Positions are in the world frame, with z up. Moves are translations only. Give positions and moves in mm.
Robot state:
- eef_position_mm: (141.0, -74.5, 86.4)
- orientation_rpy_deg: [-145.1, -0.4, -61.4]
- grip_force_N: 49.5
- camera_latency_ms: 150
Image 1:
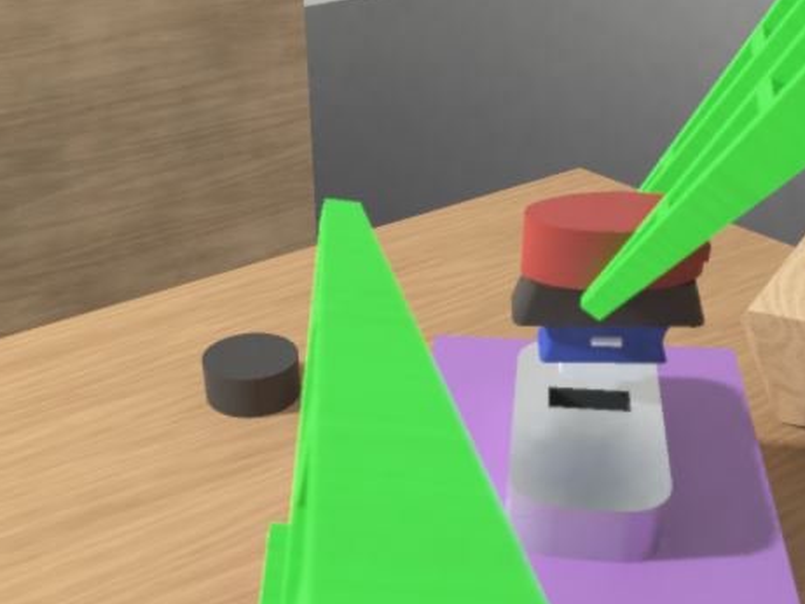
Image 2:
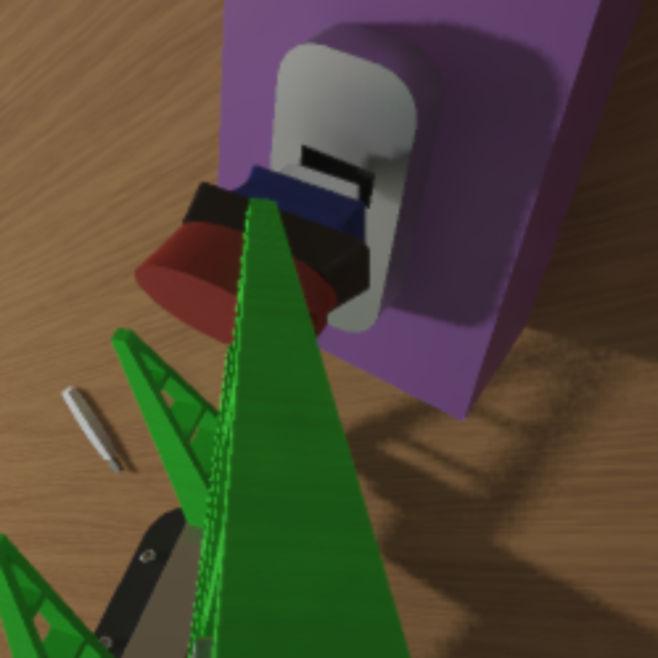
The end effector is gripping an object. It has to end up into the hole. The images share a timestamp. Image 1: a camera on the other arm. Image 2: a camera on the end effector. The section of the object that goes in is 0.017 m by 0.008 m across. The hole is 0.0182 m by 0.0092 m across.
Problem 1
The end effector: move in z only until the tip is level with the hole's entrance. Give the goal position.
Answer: (141.0, -74.5, 79.3)
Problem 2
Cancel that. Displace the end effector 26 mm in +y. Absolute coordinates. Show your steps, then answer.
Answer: Now at (141.0, -74.5, 86.4)
Move by (0.0, 26.0, 0.0)
x: 141.0 + 0.0 = 141.0
y: -74.5 + 26.0 = -48.5
z: 86.4 + 0.0 = 86.4
=> (141.0, -48.5, 86.4)
